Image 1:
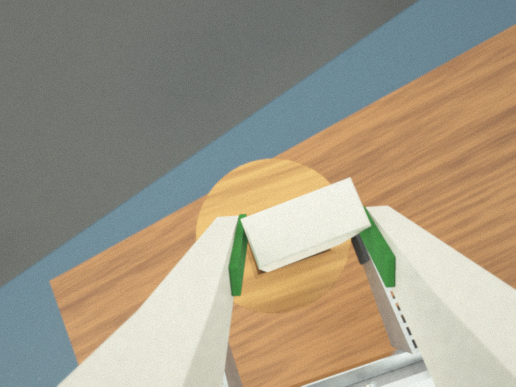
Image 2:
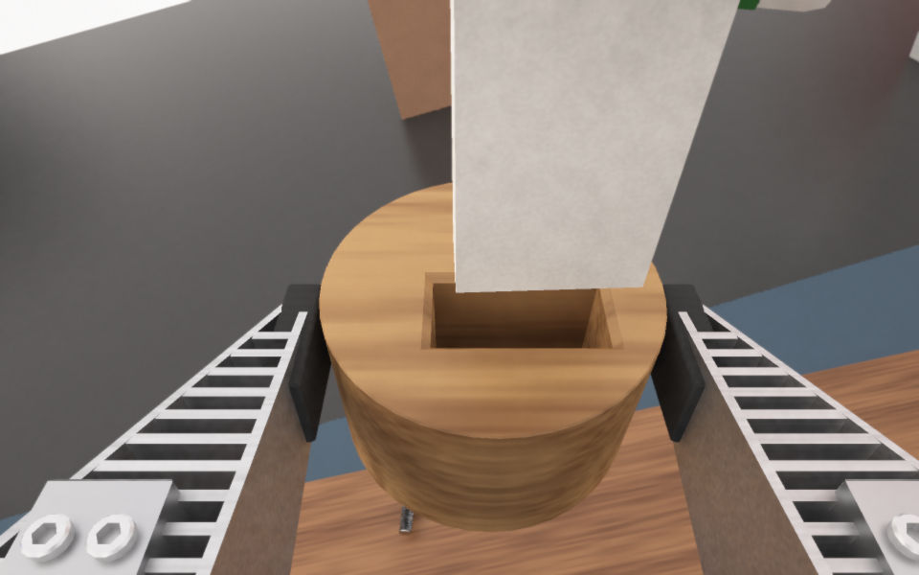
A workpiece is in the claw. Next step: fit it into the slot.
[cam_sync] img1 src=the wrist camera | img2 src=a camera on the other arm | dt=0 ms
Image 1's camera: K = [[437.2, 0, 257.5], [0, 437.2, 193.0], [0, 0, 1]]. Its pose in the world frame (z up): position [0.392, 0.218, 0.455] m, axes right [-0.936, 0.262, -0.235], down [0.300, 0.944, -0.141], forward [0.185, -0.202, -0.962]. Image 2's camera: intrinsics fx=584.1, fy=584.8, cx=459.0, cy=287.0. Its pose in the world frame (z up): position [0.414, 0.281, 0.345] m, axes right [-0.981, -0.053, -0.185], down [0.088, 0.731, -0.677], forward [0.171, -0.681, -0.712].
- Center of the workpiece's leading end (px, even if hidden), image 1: (297, 242)
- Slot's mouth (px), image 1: (288, 244)
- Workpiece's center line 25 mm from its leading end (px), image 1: (299, 236)
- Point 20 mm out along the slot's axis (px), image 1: (289, 240)
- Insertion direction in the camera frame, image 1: [0.06, 0.19, 0.98]
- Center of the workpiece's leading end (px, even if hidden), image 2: (543, 262)
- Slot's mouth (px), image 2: (519, 308)
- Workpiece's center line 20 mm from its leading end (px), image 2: (557, 171)
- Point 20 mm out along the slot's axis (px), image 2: (527, 233)
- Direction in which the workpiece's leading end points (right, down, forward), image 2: [0.00, 0.68, 0.74]
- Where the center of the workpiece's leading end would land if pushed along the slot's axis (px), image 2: (536, 313)
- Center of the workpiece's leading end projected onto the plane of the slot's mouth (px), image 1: (296, 245)
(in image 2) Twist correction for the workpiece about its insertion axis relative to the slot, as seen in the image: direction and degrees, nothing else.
clockwise 2°
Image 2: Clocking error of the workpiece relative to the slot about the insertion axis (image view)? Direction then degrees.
CCW 2 deg
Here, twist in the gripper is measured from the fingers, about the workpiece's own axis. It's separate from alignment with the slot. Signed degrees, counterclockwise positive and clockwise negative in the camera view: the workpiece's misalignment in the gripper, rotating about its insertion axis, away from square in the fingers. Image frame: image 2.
17°
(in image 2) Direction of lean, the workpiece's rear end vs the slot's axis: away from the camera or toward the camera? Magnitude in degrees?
0°
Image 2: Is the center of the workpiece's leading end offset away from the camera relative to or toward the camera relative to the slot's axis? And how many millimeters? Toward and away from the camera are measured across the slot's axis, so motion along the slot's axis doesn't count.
0.8 mm toward
